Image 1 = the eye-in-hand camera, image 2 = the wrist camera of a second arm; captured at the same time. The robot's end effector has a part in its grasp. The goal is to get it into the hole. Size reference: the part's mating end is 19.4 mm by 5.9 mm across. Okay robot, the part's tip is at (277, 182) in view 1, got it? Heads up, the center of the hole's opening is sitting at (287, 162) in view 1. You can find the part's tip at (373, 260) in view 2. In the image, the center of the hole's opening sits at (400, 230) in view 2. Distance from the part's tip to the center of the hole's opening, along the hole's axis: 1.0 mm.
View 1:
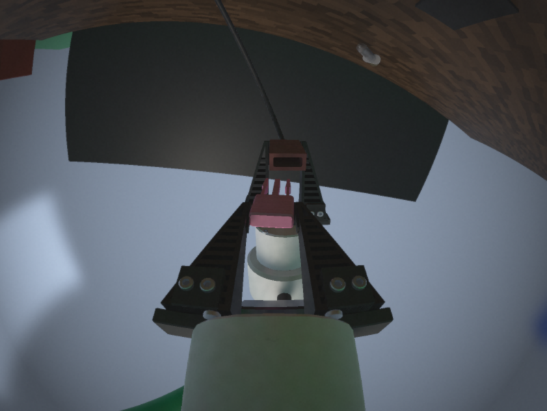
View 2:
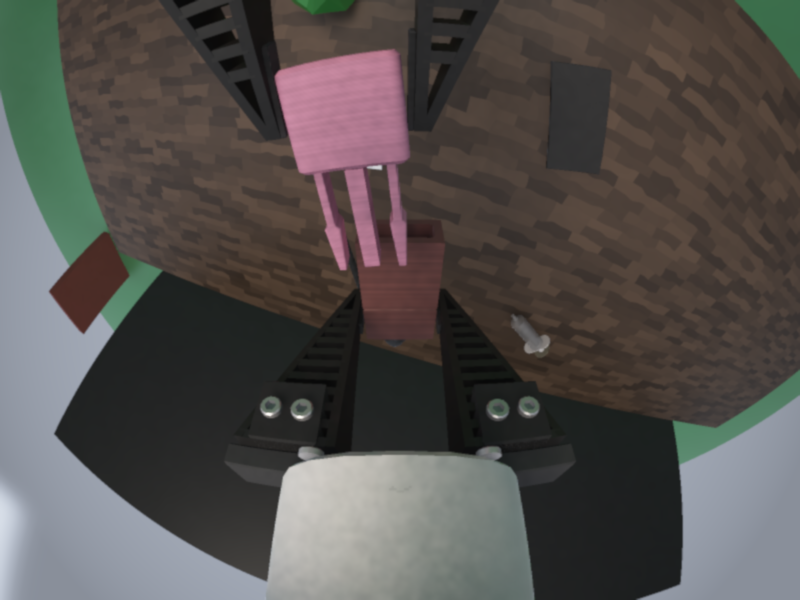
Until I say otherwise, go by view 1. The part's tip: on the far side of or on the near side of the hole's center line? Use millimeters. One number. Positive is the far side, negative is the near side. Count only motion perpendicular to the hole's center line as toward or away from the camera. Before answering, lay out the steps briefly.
View 1: tip at (277, 182), hole at (287, 162)
View 2: tip at (373, 260), hole at (400, 230)
Let g be the gap along the axis, d the offset away from view 1's camera, and s the offset to the right in view 1
s ≈ -8.9 mm
In view 1 it looks 12.7 mm out along the axis: 0.32 g + 0.94 d + 0.09 s = 12.7
In view 2 it looks -7.8 mm out along the axis: 0.82 g - 0.56 d + 0.08 s = -7.8
Solving: g = 0.9 mm, d = 14.0 mm
Answer: 14.0

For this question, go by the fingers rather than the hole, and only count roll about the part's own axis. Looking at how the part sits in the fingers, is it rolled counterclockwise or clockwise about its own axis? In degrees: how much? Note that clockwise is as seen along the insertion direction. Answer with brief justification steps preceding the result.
Across its tip, its midline runs from (265, 181) to (289, 182)
Square in the fingers, that would run from (265, 181) to (289, 182)
So it's rolled about 0°
Answer: 0°

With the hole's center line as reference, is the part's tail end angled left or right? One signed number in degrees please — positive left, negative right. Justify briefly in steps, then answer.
Tip at (277, 182)
50 mm back along its center line: (271, 220)
If it were straight, that would be at (279, 220)
The difference has a component of 8.8 px left
At about 1.92 px/mm, that's 8.8 / 1.92 = 4.6 mm
Its tail end leans asin(4.6 / 50) = 5° that way, so its tip points right
Answer: 5

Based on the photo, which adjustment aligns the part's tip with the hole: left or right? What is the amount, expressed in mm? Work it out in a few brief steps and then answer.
Tip at (277, 182), hole at (287, 162)
Gap along the axis ≈ 1.0 mm
Pushed straight in, it lands at (277, 181)
Its miss has a component of 12.5 px left
Scale that way ≈ 1.4 px/mm
Offset = 12.5 / 1.4 = 8.9 mm
Answer: 8.9 mm right

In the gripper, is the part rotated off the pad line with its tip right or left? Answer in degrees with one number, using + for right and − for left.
5
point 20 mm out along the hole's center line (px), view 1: (290, 172)
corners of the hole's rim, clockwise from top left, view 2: (366, 224), (433, 224), (435, 237), (364, 237)
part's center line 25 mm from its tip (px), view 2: (357, 173)
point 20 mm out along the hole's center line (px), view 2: (400, 169)
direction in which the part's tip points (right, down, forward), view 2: [0.09, 0.67, 0.73]
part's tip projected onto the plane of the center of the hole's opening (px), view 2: (373, 262)
